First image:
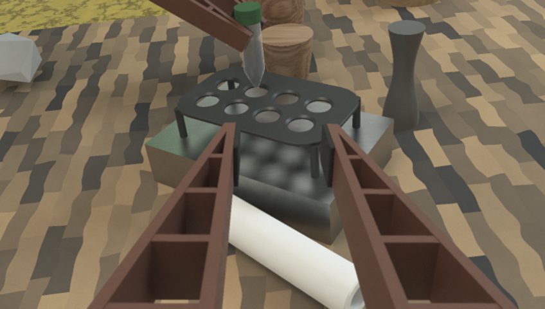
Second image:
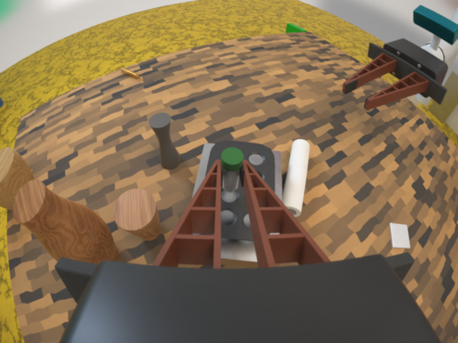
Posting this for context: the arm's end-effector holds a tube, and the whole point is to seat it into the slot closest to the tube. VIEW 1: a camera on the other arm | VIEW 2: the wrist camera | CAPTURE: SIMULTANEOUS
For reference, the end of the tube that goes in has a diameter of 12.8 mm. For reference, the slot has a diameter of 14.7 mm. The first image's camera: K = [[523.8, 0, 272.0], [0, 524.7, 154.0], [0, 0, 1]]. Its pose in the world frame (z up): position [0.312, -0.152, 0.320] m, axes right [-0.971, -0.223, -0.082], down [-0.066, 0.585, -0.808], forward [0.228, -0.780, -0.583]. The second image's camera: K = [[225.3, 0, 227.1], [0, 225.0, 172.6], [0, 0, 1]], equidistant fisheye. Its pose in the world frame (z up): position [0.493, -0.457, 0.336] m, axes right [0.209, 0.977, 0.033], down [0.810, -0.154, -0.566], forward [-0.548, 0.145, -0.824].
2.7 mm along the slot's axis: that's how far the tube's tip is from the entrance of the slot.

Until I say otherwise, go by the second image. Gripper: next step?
It's lined up and straight, so push it straight in.
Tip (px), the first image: (256,86)
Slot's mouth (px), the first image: (256,90)
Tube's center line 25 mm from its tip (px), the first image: (252,49)
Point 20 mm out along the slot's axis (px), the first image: (252,60)
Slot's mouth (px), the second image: (229,194)
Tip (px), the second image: (229,192)
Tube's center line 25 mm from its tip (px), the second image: (230,176)
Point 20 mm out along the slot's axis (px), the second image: (230,182)
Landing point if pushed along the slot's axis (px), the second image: (229,193)
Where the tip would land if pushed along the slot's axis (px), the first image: (256,90)
